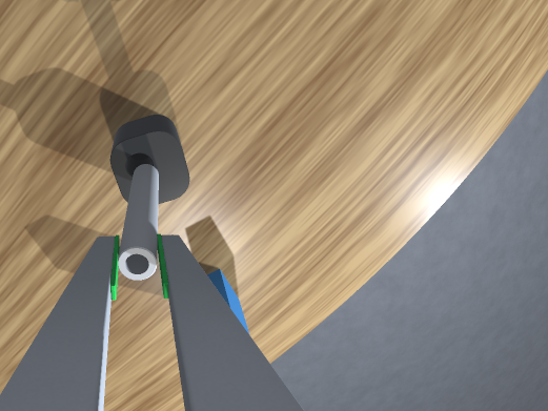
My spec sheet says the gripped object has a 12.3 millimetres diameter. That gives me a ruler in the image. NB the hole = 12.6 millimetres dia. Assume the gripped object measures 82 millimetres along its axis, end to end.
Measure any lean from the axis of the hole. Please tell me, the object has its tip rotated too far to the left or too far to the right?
Too far to the right.

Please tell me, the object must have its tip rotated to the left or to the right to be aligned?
To the left.

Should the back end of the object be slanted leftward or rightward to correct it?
It should be slanted rightward.

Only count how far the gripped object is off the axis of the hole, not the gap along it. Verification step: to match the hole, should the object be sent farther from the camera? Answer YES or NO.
NO

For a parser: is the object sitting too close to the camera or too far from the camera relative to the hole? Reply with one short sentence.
It is too far from the camera.

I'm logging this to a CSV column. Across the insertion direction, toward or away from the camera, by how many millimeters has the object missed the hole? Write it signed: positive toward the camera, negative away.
-4.4

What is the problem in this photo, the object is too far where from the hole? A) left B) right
B

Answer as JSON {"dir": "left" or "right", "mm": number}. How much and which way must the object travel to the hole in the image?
{"dir": "left", "mm": 3.3}

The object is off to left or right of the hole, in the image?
Right

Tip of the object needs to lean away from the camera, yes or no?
No

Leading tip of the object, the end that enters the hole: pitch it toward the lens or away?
Toward the lens

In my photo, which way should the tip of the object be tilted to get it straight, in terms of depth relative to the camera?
Toward the camera
